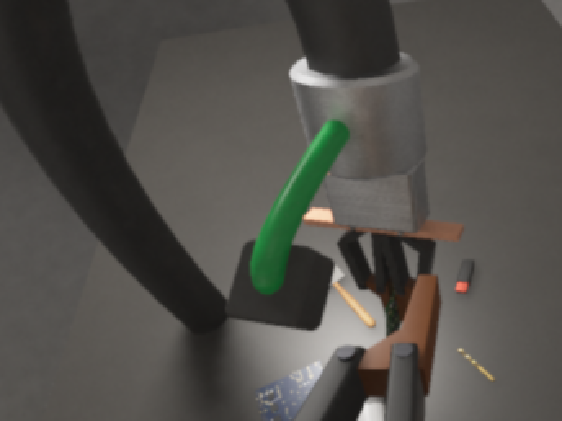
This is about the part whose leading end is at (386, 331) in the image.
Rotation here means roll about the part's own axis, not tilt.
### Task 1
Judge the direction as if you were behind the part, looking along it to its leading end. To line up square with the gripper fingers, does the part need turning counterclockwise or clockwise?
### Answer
Clockwise
